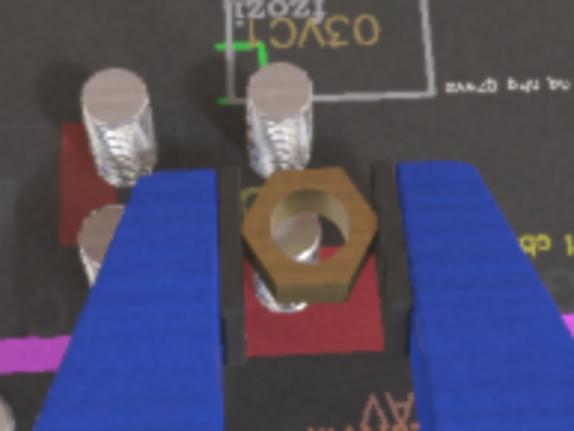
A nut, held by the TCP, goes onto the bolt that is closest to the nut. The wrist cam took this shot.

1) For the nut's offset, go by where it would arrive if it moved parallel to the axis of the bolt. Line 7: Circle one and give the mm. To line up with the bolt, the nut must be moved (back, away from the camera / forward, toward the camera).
Back, away from the camera, 3.2 mm

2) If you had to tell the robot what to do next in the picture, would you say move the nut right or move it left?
I'd say move it left.
